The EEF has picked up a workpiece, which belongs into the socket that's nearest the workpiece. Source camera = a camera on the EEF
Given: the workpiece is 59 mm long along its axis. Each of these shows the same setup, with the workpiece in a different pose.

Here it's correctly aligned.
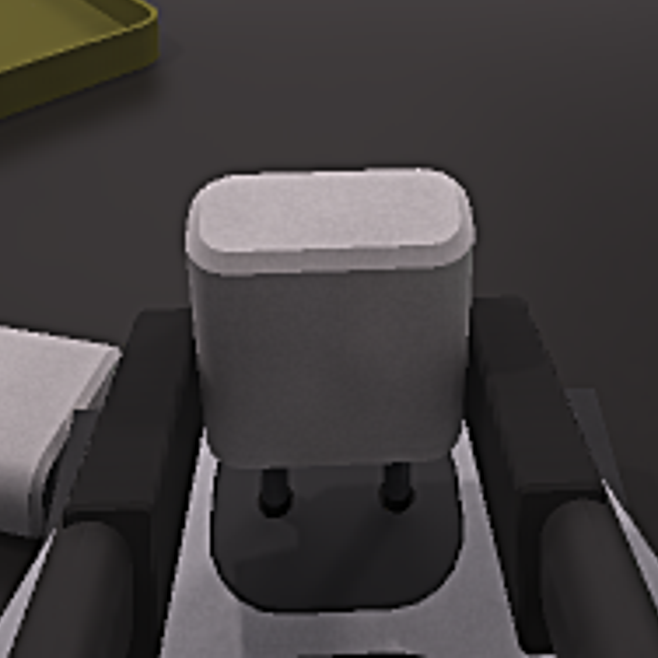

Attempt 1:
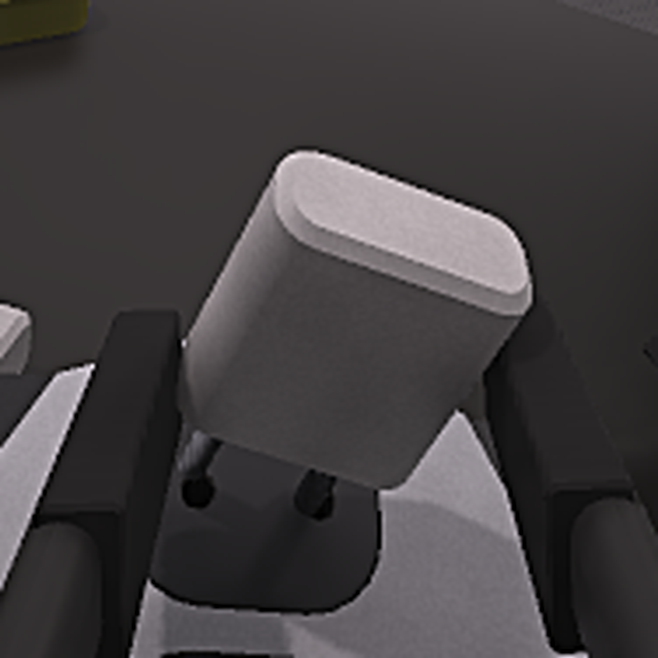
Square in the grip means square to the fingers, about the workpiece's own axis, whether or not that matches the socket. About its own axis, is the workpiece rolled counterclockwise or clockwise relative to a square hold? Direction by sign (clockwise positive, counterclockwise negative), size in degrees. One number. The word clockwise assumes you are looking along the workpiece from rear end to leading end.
3

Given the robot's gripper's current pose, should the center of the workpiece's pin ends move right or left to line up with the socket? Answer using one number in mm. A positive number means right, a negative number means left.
2

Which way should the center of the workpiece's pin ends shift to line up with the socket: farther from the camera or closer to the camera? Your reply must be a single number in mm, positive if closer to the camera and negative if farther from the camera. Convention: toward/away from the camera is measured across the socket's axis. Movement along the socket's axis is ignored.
-1

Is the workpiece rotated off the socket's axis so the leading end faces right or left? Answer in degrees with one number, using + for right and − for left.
-12

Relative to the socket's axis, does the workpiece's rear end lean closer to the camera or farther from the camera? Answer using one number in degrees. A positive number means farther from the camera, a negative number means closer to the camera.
3

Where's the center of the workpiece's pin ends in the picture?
(248, 485)

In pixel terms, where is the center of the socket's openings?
(258, 495)

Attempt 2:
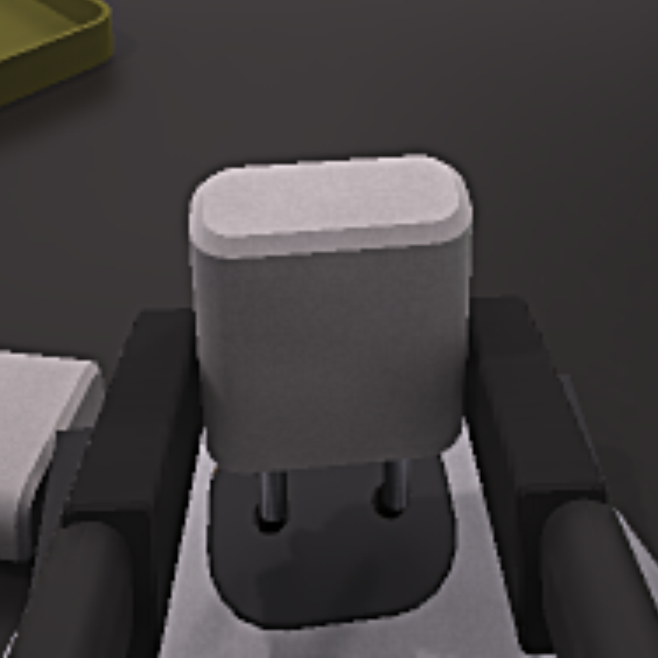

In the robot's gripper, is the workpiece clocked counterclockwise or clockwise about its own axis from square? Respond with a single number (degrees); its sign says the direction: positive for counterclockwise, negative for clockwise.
3

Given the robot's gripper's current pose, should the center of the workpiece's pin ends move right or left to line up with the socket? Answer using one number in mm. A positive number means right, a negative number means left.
-1

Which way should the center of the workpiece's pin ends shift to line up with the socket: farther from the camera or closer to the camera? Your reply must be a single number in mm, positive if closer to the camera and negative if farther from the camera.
-3

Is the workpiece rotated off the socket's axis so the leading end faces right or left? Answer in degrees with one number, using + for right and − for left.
0

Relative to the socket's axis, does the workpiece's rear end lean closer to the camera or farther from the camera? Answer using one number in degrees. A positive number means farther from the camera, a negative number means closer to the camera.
7

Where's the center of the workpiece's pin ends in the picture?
(335, 504)

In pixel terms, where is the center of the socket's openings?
(330, 508)

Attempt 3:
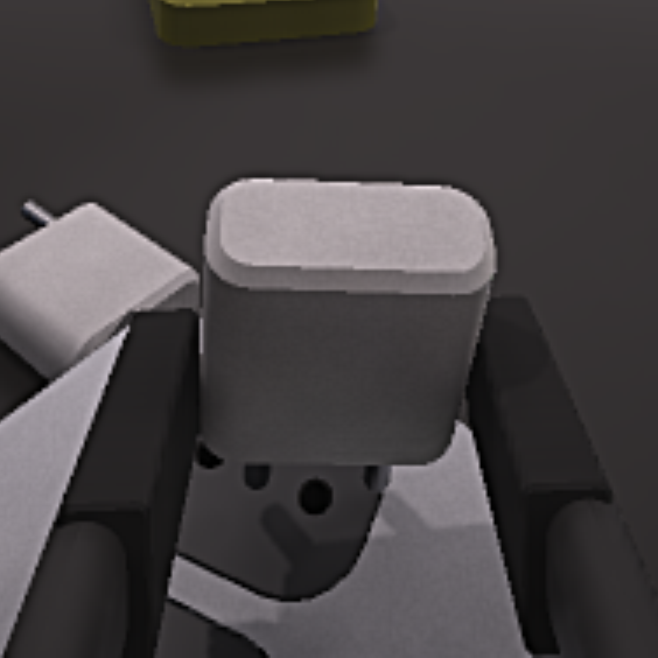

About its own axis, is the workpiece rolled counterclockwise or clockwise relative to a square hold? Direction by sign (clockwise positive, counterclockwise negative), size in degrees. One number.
0

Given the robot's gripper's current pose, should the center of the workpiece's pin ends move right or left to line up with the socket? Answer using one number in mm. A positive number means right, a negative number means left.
-9

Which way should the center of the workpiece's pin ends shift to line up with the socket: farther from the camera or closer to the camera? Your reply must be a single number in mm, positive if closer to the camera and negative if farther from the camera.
-4

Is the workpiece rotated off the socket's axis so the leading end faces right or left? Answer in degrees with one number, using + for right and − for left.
-6

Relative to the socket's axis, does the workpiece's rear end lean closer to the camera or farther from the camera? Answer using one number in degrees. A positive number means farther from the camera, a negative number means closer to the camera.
-4

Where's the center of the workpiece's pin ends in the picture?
(316, 477)

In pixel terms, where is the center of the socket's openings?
(262, 473)

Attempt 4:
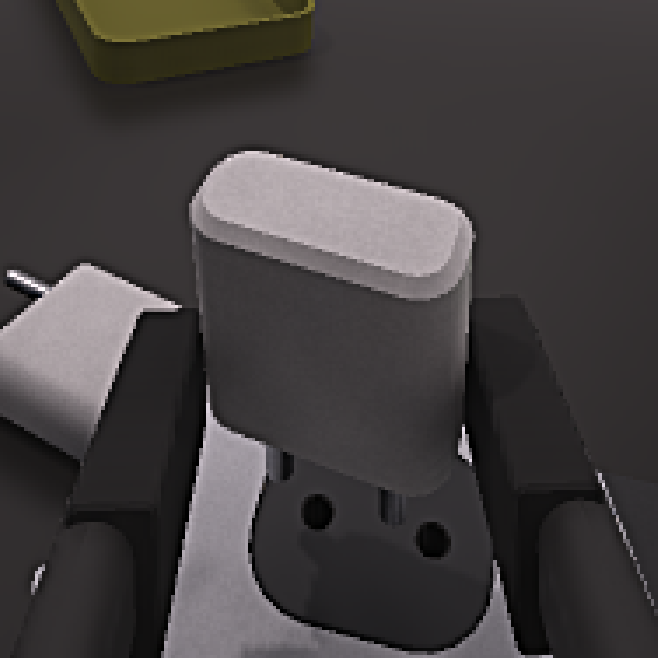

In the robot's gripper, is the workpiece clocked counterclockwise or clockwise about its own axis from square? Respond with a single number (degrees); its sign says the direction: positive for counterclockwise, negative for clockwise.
-23

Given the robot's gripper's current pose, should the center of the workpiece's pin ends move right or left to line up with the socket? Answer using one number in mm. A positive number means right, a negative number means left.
6

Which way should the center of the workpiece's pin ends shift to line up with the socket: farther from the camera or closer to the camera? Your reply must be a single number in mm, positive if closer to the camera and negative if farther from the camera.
-1

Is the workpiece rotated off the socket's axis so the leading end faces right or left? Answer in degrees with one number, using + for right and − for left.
2

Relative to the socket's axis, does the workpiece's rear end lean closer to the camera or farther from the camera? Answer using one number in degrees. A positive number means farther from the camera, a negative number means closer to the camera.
0

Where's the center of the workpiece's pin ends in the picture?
(335, 490)

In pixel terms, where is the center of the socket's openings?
(374, 525)

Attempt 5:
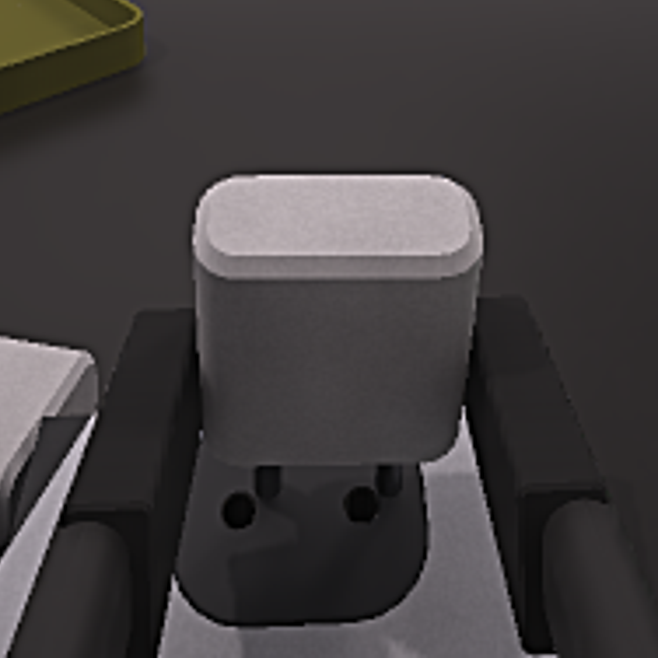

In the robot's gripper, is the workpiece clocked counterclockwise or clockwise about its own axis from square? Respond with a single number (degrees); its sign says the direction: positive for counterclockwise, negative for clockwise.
0

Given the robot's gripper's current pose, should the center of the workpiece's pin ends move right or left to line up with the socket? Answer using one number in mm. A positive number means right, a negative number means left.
-4

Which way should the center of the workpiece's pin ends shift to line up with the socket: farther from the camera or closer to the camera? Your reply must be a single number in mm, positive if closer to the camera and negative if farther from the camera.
3

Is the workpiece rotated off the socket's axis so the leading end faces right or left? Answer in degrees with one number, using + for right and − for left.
-2

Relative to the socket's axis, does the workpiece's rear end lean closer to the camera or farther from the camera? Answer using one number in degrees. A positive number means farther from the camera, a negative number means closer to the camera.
-2

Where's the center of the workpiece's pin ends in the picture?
(328, 486)

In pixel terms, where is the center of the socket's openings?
(300, 507)

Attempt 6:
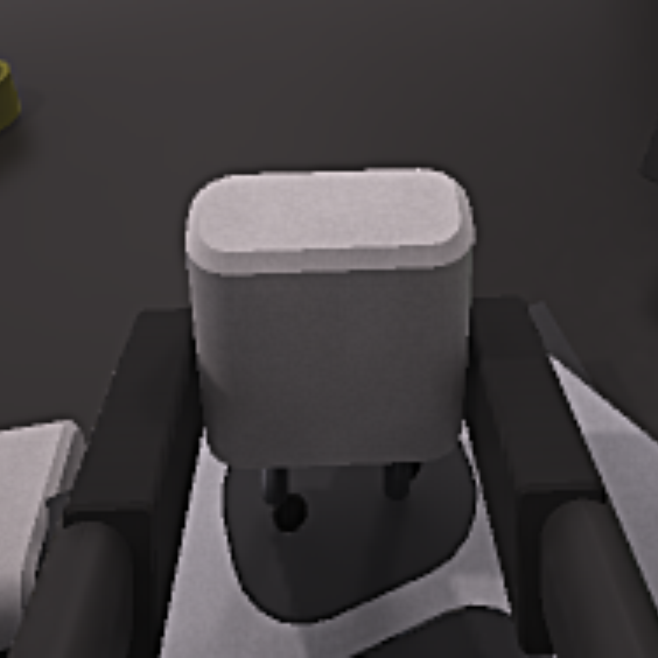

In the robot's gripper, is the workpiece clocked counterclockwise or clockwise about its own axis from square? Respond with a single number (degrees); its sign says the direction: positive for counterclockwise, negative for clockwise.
0

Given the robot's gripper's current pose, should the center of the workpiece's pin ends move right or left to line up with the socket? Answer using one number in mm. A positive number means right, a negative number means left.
2

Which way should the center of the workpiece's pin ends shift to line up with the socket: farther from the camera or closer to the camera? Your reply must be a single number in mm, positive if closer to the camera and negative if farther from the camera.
-1

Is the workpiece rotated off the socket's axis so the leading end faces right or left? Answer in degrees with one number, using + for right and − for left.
-6

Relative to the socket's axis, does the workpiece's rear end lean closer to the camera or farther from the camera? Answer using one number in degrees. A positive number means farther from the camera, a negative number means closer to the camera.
1

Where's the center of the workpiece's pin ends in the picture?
(336, 490)

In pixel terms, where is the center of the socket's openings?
(347, 488)

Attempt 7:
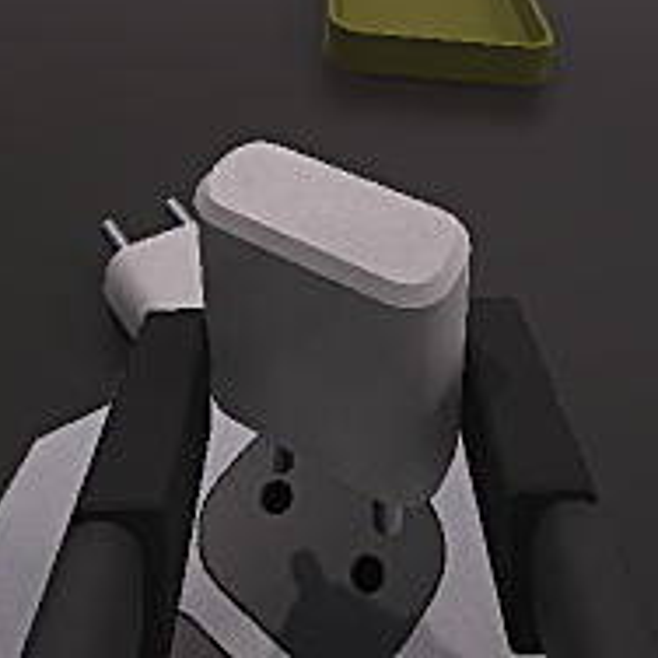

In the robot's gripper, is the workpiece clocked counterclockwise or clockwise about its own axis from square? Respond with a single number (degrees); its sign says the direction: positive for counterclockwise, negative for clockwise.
-31

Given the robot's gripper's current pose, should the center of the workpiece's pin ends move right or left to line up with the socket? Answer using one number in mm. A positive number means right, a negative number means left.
-2

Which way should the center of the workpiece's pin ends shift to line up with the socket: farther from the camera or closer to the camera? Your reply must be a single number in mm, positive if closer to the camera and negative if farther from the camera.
-1

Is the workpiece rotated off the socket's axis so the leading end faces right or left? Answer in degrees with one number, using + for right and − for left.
0

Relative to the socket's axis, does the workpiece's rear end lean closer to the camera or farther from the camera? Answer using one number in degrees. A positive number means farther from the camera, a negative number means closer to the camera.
0

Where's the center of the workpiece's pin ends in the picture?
(332, 492)

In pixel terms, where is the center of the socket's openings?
(320, 534)
